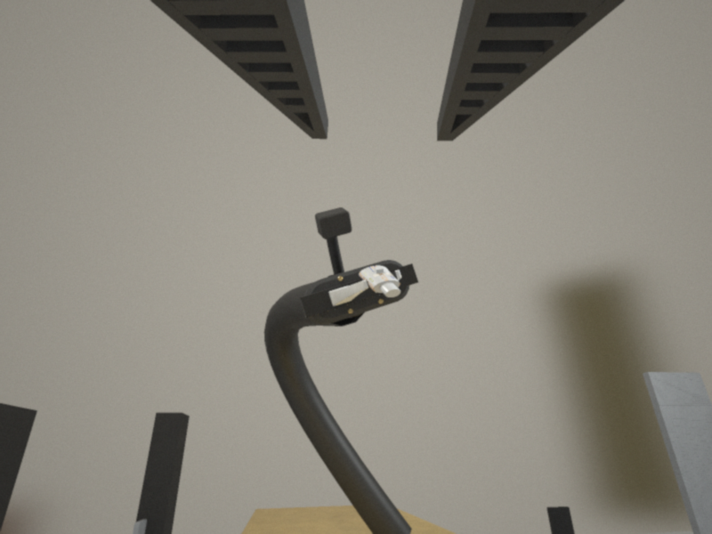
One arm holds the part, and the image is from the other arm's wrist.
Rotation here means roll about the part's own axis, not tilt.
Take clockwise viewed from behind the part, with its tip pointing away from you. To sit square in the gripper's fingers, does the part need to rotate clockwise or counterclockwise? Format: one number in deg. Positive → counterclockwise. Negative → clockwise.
-9
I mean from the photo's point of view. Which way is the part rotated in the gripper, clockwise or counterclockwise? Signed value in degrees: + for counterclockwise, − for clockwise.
-9
